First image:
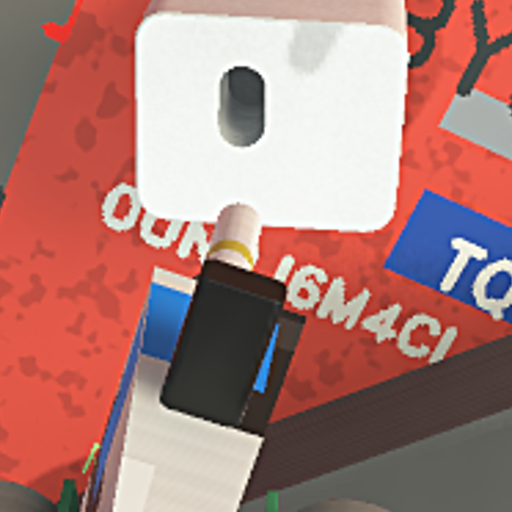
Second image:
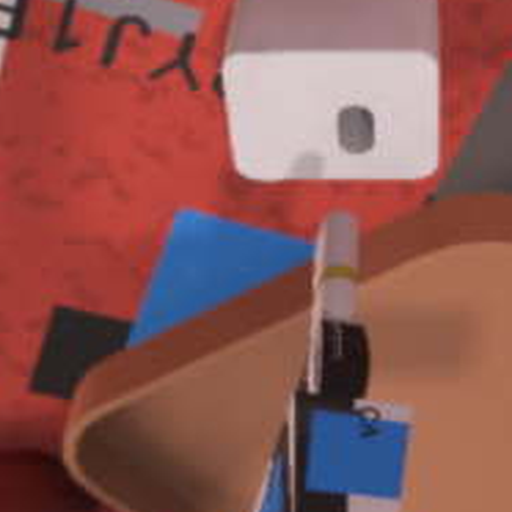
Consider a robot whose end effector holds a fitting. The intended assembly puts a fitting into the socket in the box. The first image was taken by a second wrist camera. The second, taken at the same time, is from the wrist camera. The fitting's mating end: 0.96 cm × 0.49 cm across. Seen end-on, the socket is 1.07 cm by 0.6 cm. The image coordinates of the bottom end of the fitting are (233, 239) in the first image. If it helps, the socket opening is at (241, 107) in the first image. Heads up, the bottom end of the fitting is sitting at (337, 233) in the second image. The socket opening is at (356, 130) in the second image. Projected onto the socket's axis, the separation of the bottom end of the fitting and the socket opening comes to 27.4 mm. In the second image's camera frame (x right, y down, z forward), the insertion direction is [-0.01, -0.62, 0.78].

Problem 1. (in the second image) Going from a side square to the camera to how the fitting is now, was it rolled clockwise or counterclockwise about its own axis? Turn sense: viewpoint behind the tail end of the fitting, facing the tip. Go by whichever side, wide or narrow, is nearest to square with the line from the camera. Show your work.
Across its tip, its midline runs from (320, 230) to (353, 235)
Square to the camera, that would run from (320, 232) to (353, 233)
So it's rolled about 11° clockwise
Answer: Clockwise
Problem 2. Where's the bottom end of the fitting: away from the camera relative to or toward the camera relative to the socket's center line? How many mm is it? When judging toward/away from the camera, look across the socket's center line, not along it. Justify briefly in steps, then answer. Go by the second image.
The second image: tip at (337, 233), socket at (356, 130)
The first image: tip at (233, 239), socket at (241, 107)
Let g be the gap along the axis, d the offset away from the second image's camera, and s the offset to the right in the second image
s ≈ -1.9 mm
In the second image it looks 14.7 mm out along the axis: 0.67 g + 0.74 d + 0.01 s = 14.7
In the first image it looks 14.2 mm out along the axis: 0.35 g - 0.93 d + 0.09 s = 14.2
Solving: g = 27.6 mm, d = -5.1 mm
Answer: Toward, 5.1 mm
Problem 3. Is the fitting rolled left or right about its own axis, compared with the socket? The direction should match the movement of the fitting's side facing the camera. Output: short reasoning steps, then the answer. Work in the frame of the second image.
Across its tip, its midline runs from (320, 230) to (353, 235)
Matched to the socket, that would run from (320, 233) to (353, 232)
So it's rolled about 16° right
Answer: Right
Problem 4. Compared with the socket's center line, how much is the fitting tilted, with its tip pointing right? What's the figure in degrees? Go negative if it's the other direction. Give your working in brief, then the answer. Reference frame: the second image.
Tip at (337, 233)
30 mm back along its center line: (330, 414)
If it were straight, that would be at (324, 414)
The difference has a component of 6.0 px right
At about 8.19 px/mm, that's 6.0 / 8.19 = 0.7 mm
Its tail end leans asin(0.7 / 30) = 1° that way, so its tip points left
Answer: -1
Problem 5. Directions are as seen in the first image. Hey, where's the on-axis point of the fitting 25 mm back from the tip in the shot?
(205, 350)
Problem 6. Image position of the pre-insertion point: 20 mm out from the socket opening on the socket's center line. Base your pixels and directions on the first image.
(228, 168)
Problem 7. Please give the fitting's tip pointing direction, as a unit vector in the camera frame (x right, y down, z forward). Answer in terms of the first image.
[0.07, -0.52, 0.85]
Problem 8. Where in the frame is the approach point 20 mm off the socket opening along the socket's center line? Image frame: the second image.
(350, 220)
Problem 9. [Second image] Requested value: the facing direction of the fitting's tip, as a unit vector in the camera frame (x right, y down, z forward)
[-0.04, -0.62, 0.78]
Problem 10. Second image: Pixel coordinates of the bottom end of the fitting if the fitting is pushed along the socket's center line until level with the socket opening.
(346, 105)
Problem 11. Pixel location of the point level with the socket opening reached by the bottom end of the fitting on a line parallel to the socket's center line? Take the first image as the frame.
(251, 147)
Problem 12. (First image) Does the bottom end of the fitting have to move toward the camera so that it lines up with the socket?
Yes
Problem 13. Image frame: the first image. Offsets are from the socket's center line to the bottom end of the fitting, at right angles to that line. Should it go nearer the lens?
Yes
